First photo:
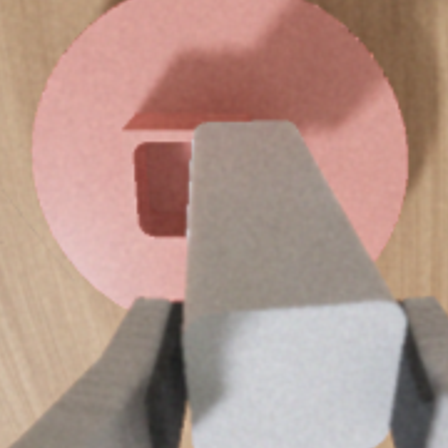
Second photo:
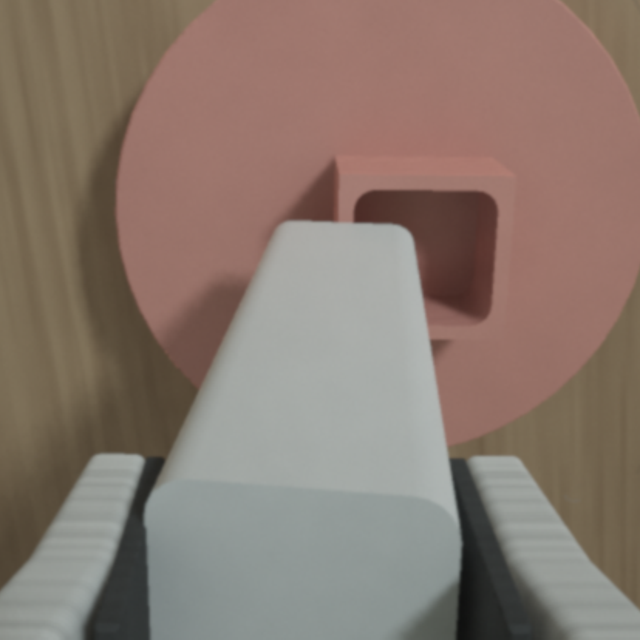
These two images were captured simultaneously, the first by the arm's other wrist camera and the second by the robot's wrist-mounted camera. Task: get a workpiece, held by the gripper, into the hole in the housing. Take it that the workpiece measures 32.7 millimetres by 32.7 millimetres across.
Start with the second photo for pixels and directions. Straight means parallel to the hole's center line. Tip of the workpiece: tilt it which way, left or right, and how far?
5° to the left
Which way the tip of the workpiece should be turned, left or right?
It should be turned to the left.
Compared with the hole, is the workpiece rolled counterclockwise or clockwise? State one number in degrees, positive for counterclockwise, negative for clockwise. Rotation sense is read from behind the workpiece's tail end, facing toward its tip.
0
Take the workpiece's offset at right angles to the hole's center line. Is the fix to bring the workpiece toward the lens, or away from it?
Toward the lens, 1 mm.
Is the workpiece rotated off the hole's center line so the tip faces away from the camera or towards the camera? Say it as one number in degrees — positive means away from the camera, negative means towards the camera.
+2
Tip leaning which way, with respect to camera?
Away from the camera.
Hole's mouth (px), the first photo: (186, 191)
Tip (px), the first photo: (246, 172)
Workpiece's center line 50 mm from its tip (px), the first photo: (262, 247)
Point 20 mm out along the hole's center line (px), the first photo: (178, 217)
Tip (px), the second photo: (340, 290)
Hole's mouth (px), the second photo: (423, 259)
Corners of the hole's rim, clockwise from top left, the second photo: (354, 189), (500, 190), (490, 326), (350, 324)
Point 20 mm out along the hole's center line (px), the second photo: (438, 290)
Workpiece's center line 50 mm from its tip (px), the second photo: (327, 394)
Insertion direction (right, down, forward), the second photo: [0.02, -0.22, 0.98]
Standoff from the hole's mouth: 2 mm
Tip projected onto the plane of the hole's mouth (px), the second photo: (340, 287)
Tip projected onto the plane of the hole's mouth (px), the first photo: (246, 170)
